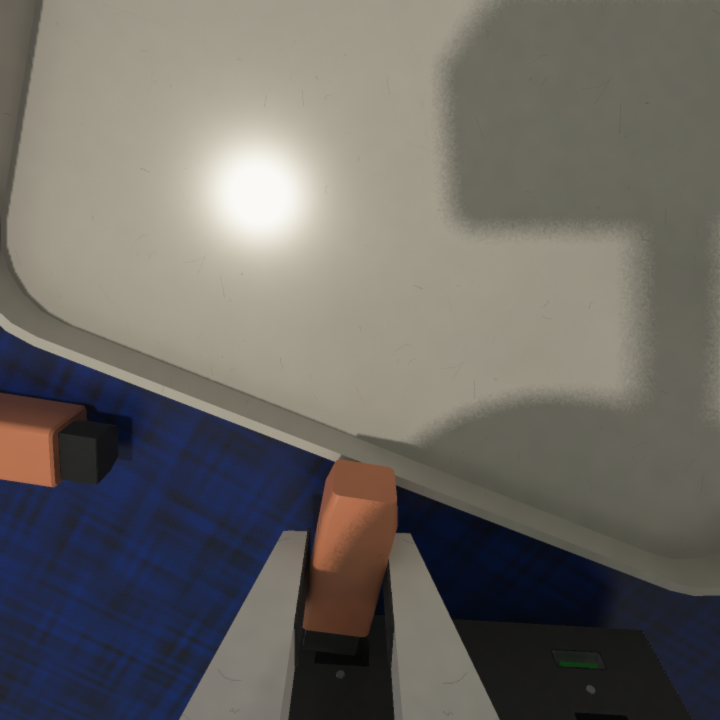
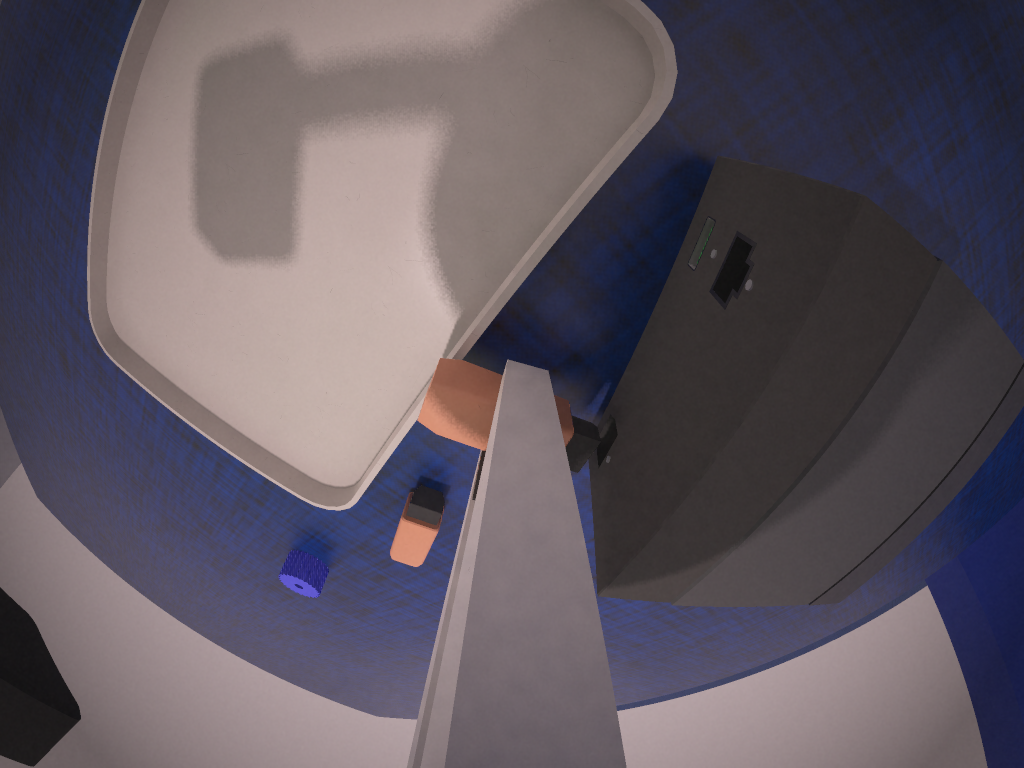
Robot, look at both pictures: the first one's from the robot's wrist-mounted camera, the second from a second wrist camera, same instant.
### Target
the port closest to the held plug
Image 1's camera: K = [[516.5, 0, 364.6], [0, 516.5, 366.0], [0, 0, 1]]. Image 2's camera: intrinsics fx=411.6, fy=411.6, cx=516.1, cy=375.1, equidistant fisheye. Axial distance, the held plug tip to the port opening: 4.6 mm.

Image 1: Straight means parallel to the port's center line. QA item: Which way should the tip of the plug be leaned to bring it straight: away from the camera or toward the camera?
The tip should be leaned 3° toward the camera.

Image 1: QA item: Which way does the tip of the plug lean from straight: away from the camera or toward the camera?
The tip leans 3° away from the camera.
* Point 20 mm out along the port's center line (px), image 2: [541, 422]
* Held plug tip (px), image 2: [587, 445]
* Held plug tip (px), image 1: [329, 634]
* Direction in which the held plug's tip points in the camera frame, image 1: [-0.19, 0.90, 0.39]

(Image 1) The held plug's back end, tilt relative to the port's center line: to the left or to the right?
Right

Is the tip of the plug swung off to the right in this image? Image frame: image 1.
No.

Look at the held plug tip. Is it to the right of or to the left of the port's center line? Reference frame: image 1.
Left
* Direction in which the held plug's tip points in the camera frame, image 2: [0.91, 0.35, 0.21]
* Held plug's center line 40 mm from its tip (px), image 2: [458, 399]
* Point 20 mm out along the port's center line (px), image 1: [344, 585]
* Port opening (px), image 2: [606, 438]
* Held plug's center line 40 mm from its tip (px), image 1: [358, 511]
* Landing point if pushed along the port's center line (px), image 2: [601, 449]
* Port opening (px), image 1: [343, 645]

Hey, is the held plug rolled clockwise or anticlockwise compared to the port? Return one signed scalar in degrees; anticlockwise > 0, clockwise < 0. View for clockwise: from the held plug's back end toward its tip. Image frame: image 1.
3

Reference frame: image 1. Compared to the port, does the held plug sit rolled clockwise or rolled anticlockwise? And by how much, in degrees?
Anticlockwise, 3°
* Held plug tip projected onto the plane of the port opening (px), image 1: [329, 647]
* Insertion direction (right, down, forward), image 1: [-0.04, 0.94, 0.34]
